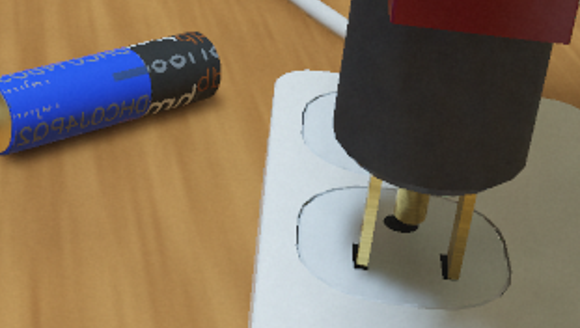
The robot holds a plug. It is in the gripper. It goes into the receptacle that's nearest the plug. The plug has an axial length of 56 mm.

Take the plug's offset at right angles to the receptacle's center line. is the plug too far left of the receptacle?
no

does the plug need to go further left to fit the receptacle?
yes

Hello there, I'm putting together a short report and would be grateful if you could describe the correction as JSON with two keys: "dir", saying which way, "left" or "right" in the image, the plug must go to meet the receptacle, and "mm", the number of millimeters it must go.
{"dir": "left", "mm": 1}

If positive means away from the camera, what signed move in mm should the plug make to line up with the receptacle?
+3 mm

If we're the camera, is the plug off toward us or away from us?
toward us

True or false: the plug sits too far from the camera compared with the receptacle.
False

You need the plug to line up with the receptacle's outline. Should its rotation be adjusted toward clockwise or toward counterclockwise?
It should be adjusted toward counterclockwise.

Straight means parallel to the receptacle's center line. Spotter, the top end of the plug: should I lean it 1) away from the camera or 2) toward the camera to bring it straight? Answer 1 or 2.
1

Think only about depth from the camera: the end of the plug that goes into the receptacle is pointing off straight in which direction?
Away from the camera

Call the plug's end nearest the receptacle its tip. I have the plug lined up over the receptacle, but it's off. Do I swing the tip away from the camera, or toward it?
Toward the camera.
